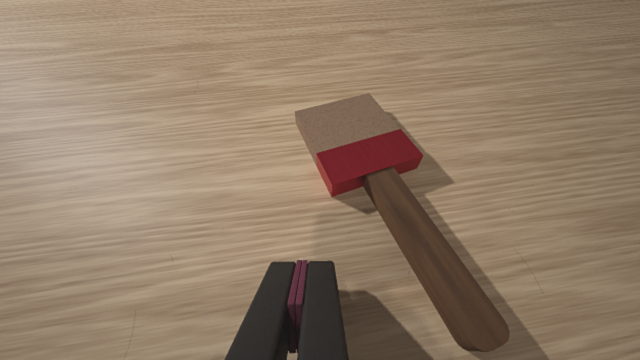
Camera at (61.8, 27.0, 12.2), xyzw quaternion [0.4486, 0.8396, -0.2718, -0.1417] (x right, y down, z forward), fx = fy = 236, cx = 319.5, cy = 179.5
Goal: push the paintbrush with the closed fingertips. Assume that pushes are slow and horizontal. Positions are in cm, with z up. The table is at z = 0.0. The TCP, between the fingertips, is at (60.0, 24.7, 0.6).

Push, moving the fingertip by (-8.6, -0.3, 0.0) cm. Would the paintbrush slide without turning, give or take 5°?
Yes.
